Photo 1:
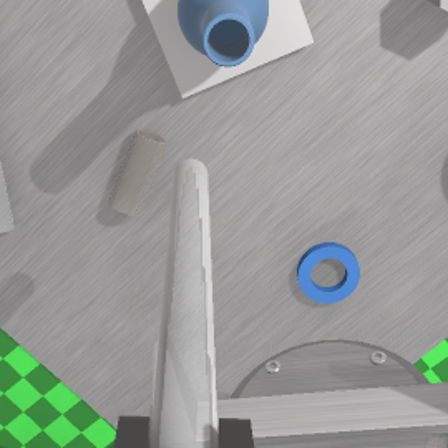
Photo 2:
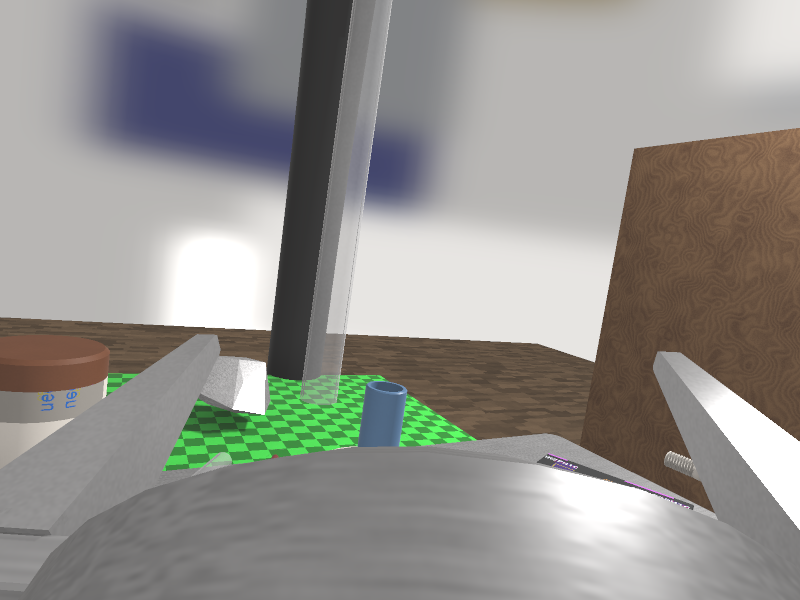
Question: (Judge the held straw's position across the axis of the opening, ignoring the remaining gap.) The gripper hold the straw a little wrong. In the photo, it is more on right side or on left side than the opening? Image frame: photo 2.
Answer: Left side
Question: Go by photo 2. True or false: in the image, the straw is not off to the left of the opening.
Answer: False
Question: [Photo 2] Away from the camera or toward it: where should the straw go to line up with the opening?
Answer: Away from it
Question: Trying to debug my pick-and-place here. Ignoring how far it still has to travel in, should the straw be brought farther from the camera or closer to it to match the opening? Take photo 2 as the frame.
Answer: Farther
